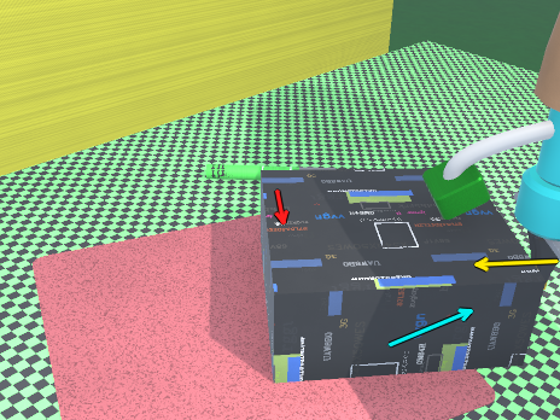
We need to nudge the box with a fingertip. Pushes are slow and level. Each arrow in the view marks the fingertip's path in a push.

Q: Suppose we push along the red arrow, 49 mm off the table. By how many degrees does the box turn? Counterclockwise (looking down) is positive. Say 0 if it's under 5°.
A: 14
